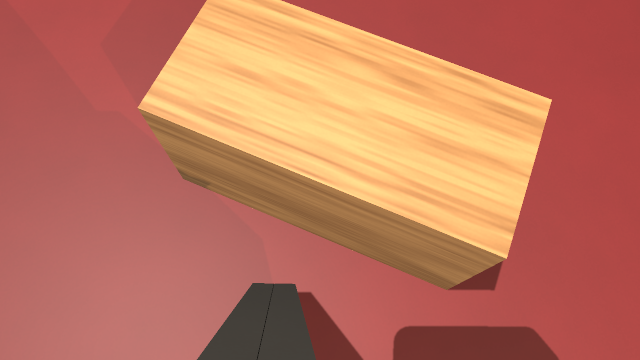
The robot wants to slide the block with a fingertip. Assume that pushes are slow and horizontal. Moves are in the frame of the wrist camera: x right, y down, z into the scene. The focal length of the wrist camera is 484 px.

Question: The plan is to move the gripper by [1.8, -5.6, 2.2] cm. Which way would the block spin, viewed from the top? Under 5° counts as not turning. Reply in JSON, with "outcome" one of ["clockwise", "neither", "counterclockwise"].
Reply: {"outcome": "clockwise"}
